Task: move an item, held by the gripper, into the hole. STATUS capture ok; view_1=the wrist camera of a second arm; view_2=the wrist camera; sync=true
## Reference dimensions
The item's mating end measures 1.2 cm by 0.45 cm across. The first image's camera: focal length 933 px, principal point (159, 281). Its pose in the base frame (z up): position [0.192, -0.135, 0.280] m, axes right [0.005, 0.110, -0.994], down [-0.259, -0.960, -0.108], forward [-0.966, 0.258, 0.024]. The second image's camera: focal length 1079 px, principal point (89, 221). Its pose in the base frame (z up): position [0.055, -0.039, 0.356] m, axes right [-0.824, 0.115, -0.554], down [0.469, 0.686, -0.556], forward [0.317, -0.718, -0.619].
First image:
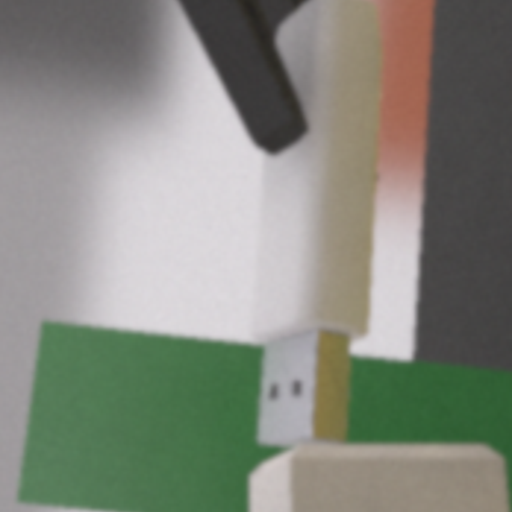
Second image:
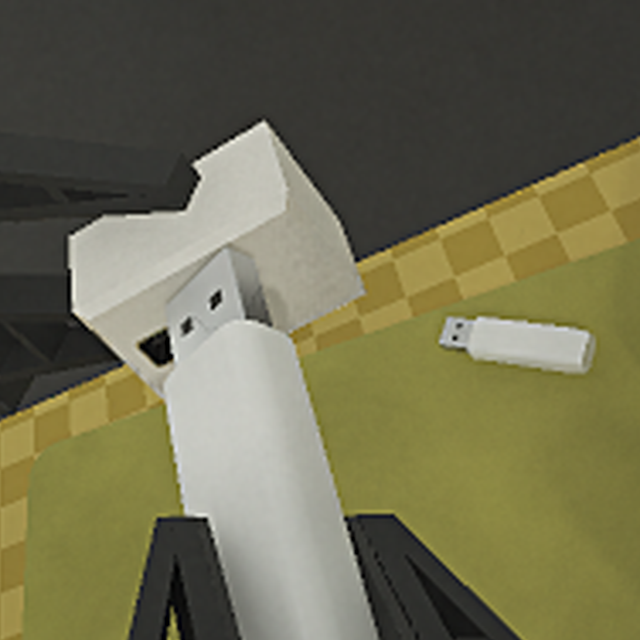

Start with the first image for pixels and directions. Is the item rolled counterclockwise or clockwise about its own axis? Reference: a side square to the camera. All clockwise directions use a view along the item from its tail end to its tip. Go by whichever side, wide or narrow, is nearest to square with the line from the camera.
Counterclockwise
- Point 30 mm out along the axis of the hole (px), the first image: (360, 182)
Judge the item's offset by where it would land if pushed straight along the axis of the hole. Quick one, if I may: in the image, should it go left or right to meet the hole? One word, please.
right
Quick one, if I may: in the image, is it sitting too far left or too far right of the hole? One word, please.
left
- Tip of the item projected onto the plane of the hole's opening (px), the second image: (206, 274)
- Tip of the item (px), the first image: (299, 443)
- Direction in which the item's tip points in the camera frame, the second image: [-0.09, -0.69, 0.72]
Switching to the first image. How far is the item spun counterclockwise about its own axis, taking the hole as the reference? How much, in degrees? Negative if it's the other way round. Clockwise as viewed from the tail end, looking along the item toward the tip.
+20
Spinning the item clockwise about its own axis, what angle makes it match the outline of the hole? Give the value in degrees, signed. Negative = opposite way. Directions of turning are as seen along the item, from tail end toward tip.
+20
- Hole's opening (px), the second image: (189, 333)
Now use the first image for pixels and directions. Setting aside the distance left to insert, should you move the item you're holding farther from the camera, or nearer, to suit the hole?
Nearer
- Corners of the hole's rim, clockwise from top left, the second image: (137, 344), (222, 298), (243, 322), (159, 366)
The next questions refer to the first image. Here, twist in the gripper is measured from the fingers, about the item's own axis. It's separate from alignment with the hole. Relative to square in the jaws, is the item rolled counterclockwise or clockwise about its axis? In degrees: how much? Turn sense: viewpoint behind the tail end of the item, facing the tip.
Clockwise, 32°
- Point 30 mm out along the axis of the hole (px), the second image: (225, 537)
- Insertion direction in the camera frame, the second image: [-0.05, -0.62, 0.79]
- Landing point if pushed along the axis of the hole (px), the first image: (300, 457)
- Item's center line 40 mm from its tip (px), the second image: (281, 602)
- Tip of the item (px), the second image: (208, 283)
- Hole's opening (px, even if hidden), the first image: (378, 452)
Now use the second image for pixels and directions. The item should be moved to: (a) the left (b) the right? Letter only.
a
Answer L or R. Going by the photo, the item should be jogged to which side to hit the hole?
L
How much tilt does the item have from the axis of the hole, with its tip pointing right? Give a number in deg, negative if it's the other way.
-1
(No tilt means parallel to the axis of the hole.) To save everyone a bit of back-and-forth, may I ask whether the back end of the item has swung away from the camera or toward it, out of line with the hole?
Away
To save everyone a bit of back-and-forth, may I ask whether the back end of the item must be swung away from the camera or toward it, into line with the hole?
Toward
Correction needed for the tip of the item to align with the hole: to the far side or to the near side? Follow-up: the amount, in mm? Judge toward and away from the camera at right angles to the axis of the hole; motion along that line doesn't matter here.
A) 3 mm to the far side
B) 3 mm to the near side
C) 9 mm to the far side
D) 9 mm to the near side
C
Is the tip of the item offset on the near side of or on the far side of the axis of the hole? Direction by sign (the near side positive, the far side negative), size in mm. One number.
+9
